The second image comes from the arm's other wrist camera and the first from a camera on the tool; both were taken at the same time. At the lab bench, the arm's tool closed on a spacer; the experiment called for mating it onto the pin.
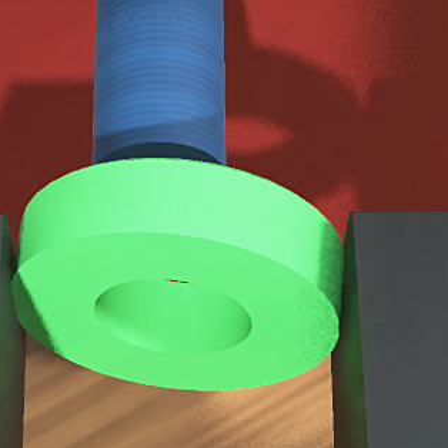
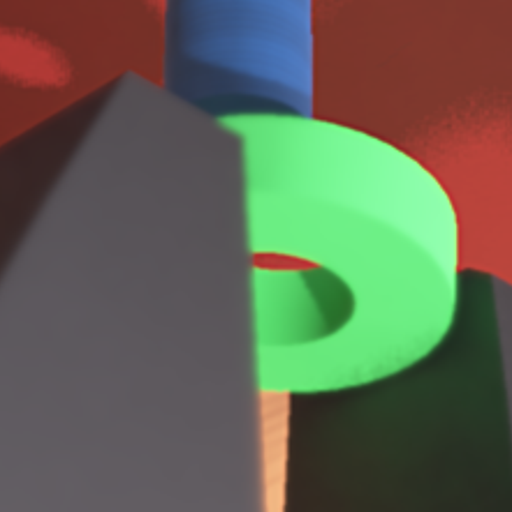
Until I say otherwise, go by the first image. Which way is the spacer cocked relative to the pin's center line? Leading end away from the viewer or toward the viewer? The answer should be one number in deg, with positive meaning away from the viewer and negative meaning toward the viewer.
0

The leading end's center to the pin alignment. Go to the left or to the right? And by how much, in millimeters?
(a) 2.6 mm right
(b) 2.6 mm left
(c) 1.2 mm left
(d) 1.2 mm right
c

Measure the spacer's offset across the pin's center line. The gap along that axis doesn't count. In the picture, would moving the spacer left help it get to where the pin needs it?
Yes

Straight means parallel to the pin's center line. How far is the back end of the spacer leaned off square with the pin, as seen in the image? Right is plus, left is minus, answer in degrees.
-7°

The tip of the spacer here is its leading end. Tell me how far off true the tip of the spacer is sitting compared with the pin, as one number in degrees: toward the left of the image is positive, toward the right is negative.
-7°

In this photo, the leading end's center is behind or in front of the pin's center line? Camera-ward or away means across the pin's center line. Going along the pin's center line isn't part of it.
in front

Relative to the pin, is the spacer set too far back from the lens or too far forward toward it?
Too far forward toward the lens, 1.3 mm.
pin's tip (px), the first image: [159, 179]
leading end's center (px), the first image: [182, 245]
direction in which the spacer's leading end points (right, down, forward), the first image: [0.13, -0.90, 0.41]
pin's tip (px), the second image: [236, 136]
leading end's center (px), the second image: [274, 223]
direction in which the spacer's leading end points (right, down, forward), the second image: [0.09, -0.87, 0.49]
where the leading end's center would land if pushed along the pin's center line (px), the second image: [274, 136]
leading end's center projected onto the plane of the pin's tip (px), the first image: [182, 166]

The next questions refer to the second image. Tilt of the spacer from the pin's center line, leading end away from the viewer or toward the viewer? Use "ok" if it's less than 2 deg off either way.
away
